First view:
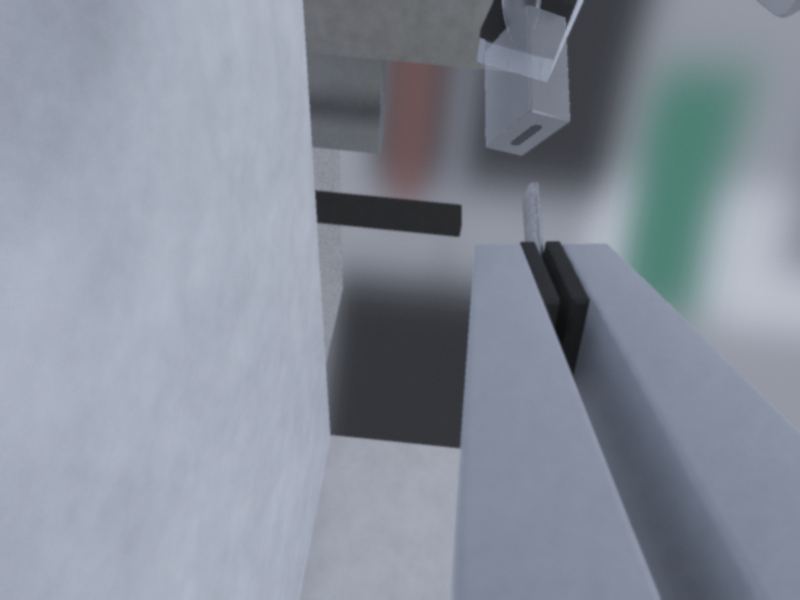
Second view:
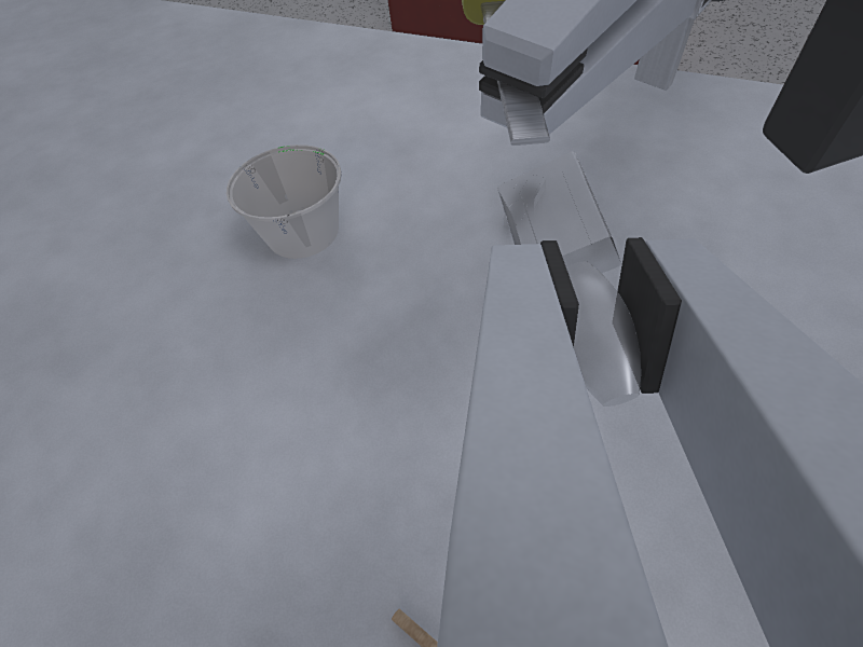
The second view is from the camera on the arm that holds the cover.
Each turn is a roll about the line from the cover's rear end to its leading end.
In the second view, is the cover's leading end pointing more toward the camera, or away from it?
away
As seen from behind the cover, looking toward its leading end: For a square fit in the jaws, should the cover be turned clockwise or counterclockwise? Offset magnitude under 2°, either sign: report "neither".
clockwise
